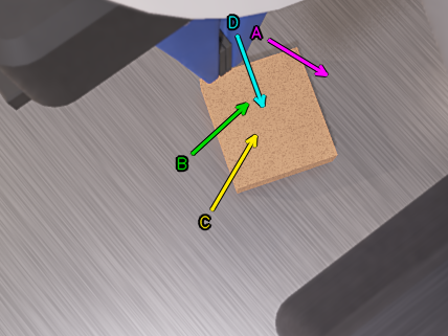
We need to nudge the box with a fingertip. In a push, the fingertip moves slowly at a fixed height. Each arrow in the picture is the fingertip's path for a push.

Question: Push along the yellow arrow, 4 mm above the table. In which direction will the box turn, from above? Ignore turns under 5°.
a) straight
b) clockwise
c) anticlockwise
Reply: c
